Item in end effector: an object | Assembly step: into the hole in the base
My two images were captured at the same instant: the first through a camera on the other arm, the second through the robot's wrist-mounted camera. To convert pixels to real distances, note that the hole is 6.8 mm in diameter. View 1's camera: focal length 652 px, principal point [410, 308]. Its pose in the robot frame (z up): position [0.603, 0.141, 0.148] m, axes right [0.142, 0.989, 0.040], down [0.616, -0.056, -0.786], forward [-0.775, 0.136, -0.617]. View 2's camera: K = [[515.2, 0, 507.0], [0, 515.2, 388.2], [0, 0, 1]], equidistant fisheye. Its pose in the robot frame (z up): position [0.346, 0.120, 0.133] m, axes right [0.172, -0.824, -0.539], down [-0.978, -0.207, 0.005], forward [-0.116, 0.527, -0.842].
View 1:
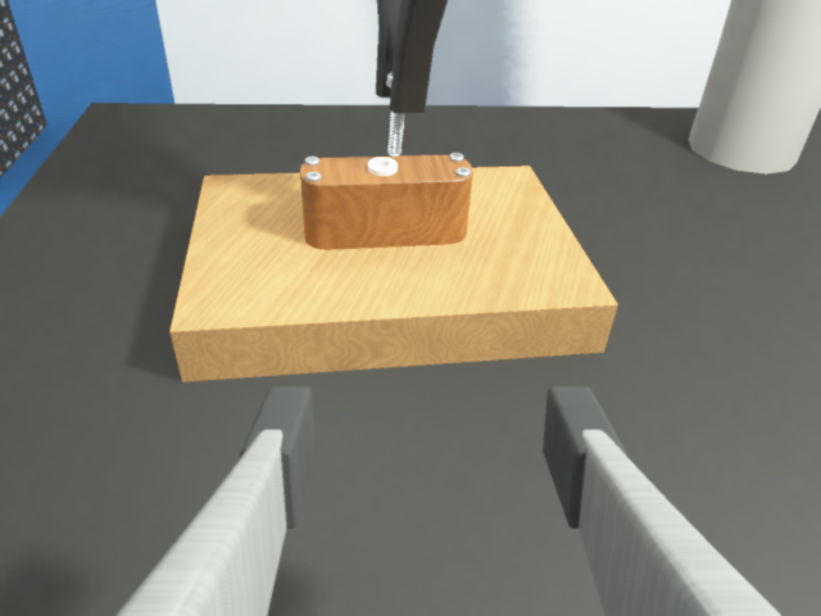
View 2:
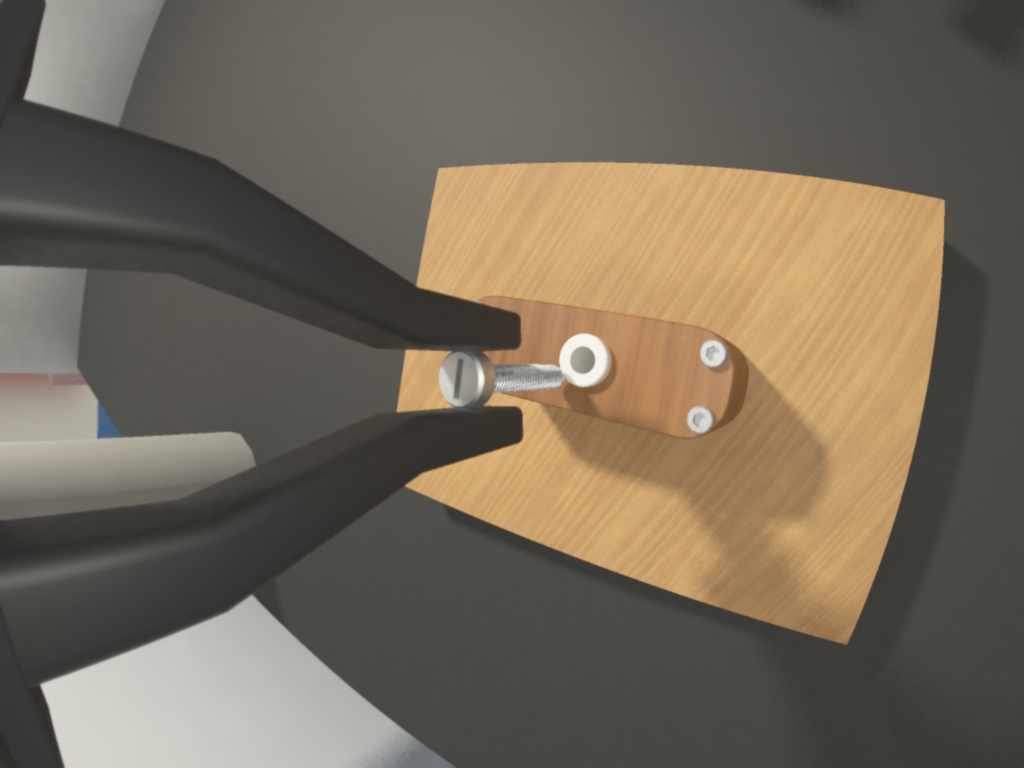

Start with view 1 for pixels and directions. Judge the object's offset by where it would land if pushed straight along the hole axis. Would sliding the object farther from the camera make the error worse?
Yes
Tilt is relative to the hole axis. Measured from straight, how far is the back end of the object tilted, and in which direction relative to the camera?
3°, away from the camera
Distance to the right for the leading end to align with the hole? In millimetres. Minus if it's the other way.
-5.0
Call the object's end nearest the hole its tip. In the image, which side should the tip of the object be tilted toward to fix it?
Right
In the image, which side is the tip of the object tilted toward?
Left
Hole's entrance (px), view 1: [382, 163]
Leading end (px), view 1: [394, 153]
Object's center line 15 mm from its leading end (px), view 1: [397, 120]
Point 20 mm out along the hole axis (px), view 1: [383, 119]
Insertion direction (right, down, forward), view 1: [-0.04, 0.79, 0.62]
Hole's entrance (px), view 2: [582, 360]
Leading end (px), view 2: [553, 377]
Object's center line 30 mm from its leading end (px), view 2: [472, 378]
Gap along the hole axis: 2.1 mm
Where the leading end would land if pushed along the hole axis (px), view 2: [557, 377]
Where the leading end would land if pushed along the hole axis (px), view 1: [394, 157]
